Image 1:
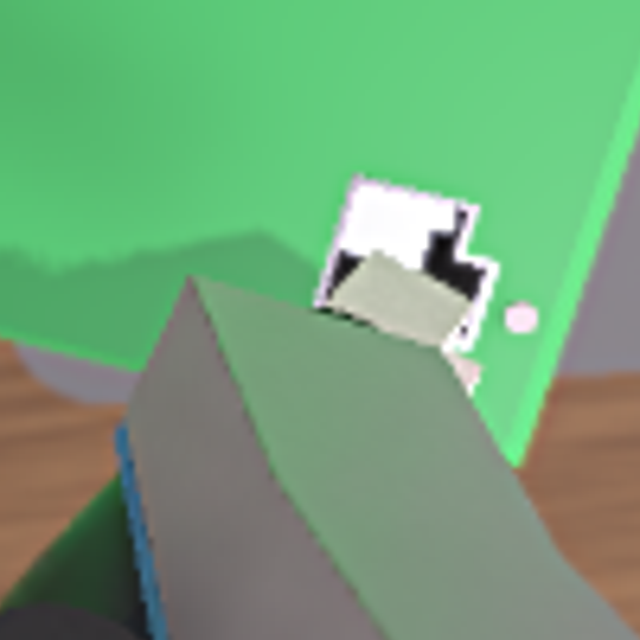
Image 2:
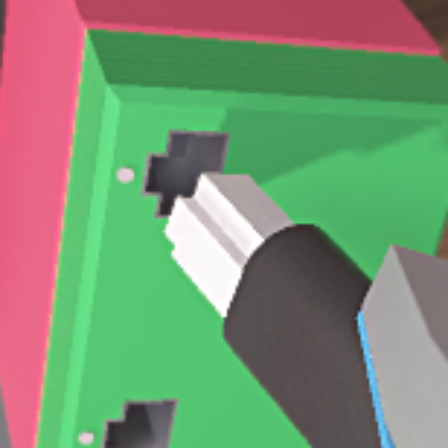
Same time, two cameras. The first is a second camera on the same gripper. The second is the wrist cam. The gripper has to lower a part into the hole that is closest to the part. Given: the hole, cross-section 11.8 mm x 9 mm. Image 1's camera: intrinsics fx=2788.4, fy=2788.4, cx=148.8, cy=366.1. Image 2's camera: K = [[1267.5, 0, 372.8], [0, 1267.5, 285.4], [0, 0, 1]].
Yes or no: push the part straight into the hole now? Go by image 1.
No. Tilt the part's rear end 16 degrees right and 6 degrees away from the camera, pivoting on its tip. Turn it 10 degrees counterclockwise, as seen from its rear end. Then push it straight in.
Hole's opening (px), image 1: (387, 282)
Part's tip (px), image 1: (384, 352)
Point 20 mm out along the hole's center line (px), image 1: (380, 447)
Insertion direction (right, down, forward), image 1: [0.09, -0.48, 0.87]
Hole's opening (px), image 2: (191, 175)
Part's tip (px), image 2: (208, 213)
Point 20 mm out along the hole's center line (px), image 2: (231, 266)
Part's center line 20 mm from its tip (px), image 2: (297, 312)
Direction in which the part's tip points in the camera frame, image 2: [-0.57, -0.58, 0.58]
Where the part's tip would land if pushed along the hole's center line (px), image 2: (191, 175)
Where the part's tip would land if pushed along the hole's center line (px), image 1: (387, 283)
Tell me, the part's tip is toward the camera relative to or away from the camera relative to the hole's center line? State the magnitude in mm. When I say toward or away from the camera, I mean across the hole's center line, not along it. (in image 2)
0.1 mm toward
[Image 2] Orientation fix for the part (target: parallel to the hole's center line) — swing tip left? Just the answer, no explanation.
No
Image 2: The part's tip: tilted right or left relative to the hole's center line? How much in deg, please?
13 degrees left
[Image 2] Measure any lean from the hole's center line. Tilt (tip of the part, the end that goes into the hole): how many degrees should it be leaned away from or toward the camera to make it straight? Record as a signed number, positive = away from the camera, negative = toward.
10°
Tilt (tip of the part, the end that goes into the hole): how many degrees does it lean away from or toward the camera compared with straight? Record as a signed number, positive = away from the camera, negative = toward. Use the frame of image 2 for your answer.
-10°
